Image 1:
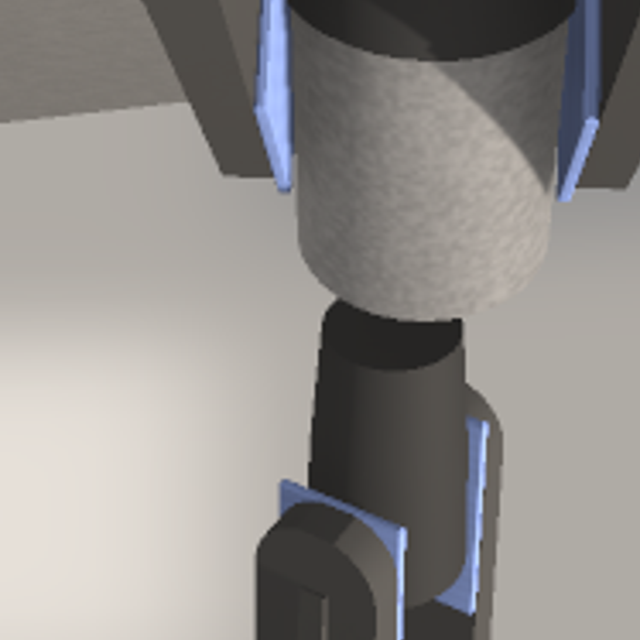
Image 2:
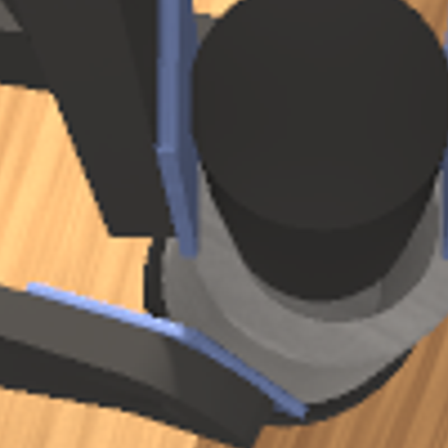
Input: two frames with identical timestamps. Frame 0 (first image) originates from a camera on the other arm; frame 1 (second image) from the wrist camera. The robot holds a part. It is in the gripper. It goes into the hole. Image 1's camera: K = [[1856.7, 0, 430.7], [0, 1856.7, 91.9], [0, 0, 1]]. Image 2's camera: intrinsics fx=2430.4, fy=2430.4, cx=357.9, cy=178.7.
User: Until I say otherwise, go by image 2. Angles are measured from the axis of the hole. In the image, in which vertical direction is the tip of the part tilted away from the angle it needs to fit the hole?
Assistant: Down

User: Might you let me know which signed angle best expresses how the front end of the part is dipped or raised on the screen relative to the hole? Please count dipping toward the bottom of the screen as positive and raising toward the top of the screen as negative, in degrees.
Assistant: +4°

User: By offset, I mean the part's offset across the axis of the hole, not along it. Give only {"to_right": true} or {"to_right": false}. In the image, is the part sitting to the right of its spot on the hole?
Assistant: {"to_right": false}

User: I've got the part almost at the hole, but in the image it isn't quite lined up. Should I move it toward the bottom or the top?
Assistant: top

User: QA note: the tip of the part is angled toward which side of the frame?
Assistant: Right

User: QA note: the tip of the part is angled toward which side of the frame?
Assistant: Right

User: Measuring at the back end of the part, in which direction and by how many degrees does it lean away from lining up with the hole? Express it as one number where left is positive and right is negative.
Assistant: +7°
